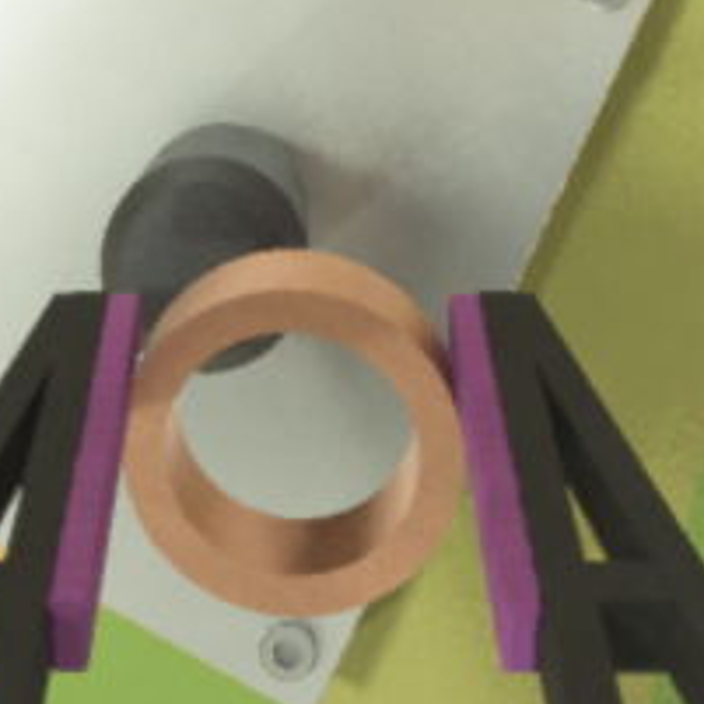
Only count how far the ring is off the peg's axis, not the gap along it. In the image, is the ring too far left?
No
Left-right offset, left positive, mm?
-8 mm
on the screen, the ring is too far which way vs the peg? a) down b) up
a
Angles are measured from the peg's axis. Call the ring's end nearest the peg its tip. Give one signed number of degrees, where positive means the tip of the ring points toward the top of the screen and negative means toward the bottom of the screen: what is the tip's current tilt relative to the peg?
13
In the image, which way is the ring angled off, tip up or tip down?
Tip up
